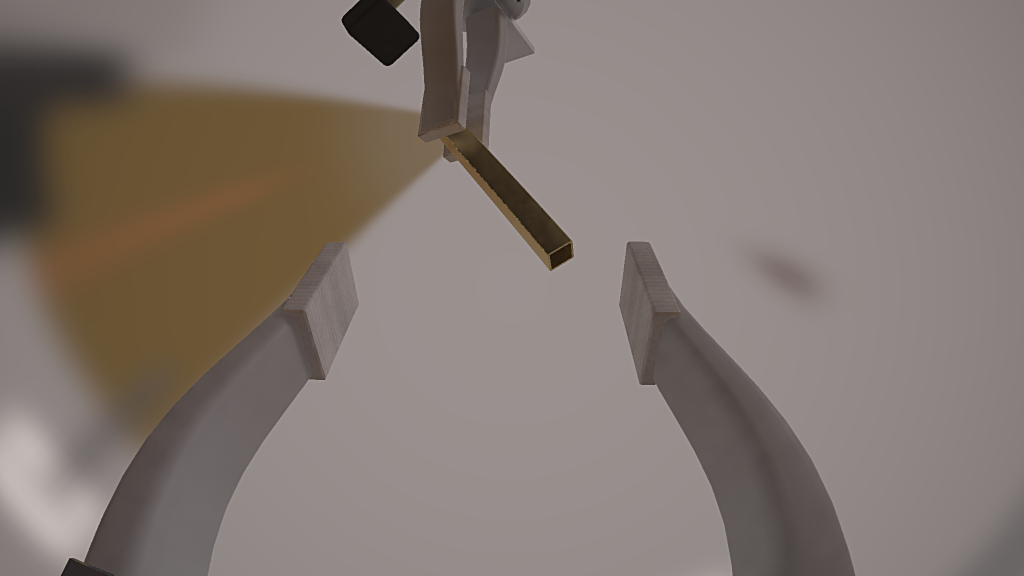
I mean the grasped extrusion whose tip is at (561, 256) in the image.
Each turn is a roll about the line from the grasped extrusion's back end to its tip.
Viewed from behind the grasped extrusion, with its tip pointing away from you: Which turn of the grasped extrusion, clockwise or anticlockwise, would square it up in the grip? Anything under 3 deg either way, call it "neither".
Clockwise
